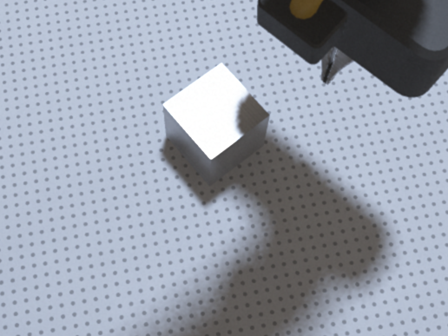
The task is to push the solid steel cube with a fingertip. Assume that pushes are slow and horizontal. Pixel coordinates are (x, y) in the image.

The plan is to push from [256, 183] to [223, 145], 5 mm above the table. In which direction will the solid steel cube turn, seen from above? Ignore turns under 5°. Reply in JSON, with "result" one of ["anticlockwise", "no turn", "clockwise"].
{"result": "no turn"}
